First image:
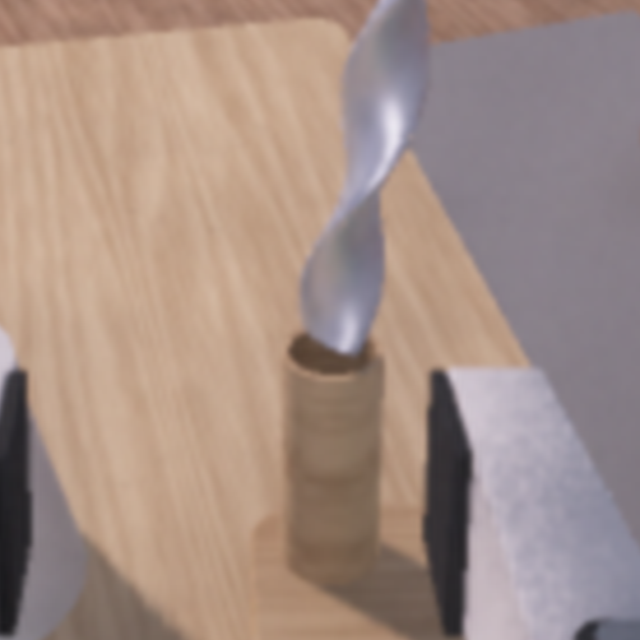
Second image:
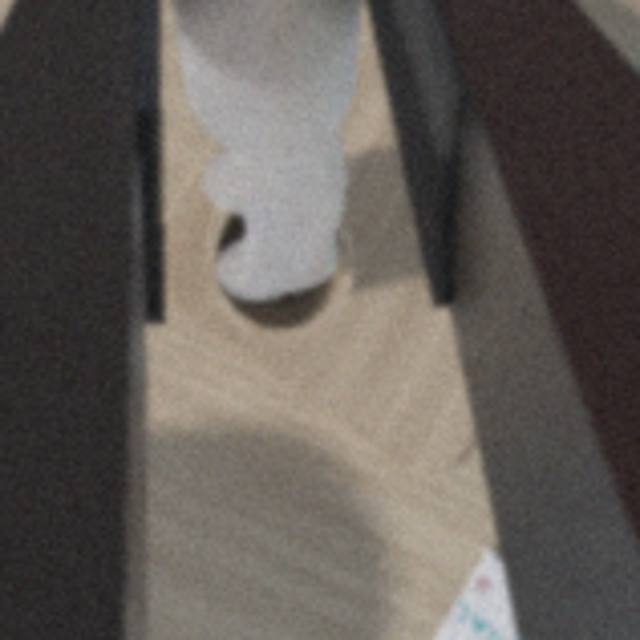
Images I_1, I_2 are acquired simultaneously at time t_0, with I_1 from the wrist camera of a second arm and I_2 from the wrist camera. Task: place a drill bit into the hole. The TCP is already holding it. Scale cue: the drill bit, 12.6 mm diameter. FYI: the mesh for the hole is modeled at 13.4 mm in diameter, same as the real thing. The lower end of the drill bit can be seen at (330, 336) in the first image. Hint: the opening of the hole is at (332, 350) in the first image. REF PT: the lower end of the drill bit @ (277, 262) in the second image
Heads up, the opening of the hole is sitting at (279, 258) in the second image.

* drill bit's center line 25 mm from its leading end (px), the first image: (363, 181)
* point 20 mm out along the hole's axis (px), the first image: (333, 236)
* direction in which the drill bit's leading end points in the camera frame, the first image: [-0.17, 0.92, 0.36]
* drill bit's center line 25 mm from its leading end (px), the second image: (275, 195)
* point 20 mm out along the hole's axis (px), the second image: (287, 268)
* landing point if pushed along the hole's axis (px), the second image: (276, 261)
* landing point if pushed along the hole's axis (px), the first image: (329, 350)
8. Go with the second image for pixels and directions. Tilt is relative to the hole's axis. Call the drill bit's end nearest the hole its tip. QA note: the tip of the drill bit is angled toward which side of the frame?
Right
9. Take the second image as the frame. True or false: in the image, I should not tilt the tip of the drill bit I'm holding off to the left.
False
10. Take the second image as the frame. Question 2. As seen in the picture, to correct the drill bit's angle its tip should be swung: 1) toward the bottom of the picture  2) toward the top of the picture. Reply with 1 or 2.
2
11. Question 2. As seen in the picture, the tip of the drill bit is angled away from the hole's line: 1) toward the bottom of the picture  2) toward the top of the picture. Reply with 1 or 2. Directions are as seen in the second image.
1
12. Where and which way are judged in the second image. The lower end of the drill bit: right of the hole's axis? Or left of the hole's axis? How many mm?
0.2 mm left
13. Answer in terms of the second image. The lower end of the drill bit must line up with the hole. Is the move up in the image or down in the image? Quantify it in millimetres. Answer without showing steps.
0.3 mm up
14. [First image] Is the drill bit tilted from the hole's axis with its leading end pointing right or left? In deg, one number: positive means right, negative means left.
-11
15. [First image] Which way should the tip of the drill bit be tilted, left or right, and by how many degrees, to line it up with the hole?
Right, 11 degrees
